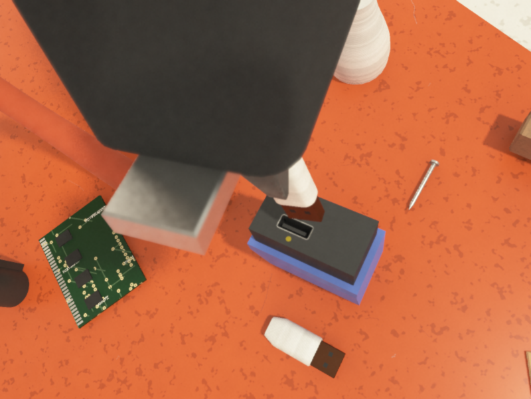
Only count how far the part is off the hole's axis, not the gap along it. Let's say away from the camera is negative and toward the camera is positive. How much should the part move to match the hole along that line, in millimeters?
-2.6 mm

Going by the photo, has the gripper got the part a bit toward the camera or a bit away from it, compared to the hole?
A bit toward the camera, 2.6 mm.

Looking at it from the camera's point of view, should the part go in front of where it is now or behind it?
behind

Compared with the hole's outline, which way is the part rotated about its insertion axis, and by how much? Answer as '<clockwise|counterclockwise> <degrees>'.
counterclockwise 10.9

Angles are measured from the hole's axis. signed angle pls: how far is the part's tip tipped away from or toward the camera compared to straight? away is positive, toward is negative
-11.9°

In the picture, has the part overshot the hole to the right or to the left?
It has overshot to the right.

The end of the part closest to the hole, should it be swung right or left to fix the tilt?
It should be swung left.

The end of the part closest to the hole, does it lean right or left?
It leans right.
